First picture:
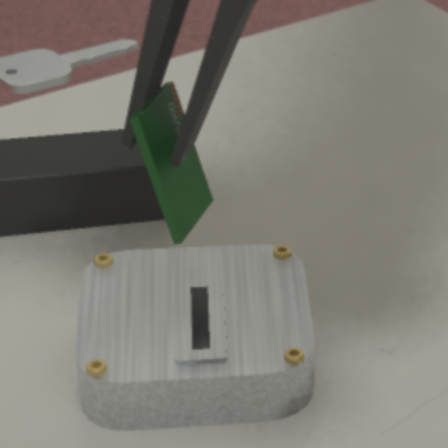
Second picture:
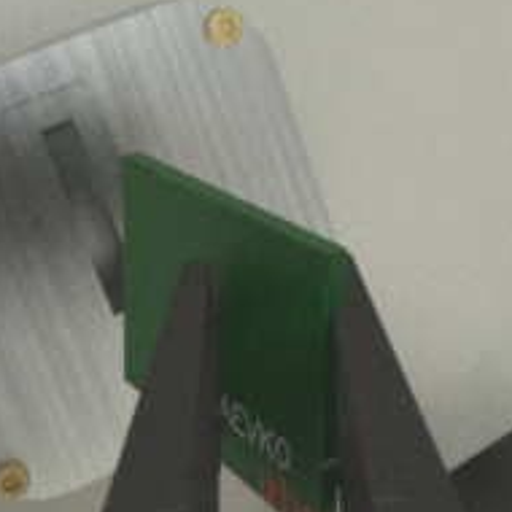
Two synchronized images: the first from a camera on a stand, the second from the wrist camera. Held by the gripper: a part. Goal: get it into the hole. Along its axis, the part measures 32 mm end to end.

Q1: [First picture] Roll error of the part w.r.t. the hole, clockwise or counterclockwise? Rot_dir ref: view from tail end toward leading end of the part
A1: clockwise
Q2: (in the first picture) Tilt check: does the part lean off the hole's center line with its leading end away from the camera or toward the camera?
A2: toward
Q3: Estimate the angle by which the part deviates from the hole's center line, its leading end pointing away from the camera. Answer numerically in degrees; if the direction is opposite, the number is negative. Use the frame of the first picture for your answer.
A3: -13
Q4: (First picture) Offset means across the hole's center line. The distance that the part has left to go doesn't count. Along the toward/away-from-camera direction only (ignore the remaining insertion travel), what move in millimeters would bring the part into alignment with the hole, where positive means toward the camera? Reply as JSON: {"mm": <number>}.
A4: {"mm": -1.0}
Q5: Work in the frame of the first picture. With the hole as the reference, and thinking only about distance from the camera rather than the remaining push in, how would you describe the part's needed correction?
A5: Further from the camera
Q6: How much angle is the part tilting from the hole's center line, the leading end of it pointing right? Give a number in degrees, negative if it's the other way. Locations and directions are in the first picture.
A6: 15
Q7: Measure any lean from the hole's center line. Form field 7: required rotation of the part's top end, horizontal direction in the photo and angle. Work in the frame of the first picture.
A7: Right, 15°
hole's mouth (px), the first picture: (200, 317)
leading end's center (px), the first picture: (194, 222)
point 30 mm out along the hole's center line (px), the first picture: (194, 218)
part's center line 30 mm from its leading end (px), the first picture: (154, 107)
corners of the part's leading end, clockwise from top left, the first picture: (206, 202), (213, 200), (182, 243), (174, 244)
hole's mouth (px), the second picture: (93, 218)
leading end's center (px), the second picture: (131, 267)
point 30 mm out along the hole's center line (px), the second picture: (135, 278)
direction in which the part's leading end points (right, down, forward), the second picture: [-0.56, -0.21, 0.80]
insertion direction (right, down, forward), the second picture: [-0.28, -0.12, 0.95]
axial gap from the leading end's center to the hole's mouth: 29.5 mm
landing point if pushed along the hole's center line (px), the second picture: (91, 211)
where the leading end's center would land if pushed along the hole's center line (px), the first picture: (199, 319)
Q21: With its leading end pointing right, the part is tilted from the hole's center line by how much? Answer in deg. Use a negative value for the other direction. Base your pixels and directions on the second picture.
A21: -18
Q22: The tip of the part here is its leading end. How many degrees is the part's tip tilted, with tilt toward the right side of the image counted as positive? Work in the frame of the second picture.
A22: -18°
